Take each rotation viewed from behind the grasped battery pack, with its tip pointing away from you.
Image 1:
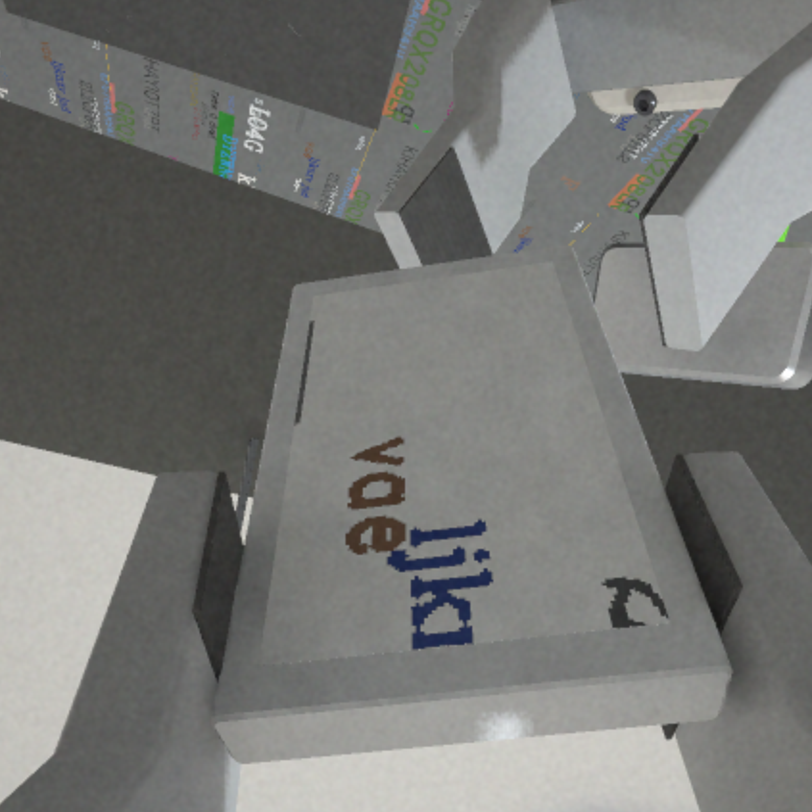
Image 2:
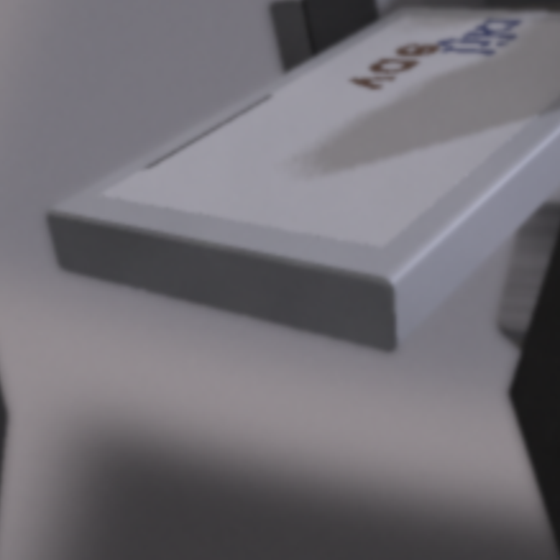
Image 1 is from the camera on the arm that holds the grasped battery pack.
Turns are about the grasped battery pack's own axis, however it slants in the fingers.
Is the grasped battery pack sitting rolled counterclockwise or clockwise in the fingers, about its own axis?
Counterclockwise
